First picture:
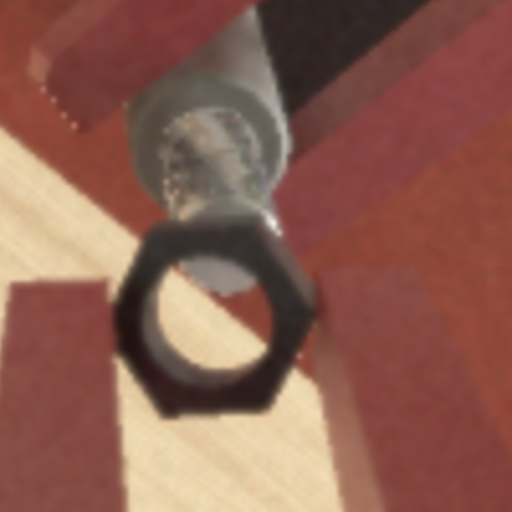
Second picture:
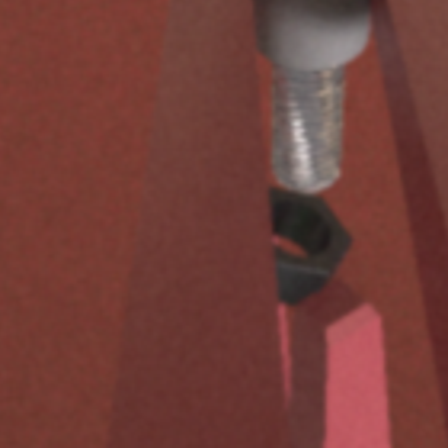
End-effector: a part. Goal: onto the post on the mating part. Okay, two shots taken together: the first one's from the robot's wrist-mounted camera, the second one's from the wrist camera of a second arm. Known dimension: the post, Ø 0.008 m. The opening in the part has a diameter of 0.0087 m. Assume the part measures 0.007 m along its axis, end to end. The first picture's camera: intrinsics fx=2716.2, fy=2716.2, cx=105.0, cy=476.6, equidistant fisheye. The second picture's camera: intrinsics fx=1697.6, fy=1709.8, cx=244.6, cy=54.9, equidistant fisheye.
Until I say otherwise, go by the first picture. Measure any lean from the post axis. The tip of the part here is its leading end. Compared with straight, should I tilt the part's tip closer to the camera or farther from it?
Closer to the camera.

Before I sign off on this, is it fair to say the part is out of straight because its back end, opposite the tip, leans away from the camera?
No

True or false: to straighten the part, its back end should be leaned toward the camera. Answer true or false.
false

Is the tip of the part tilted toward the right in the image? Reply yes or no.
yes

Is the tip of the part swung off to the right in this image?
Yes.

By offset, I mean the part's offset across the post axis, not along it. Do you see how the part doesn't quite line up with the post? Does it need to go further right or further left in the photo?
It needs to go further right.

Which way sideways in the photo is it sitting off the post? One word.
left
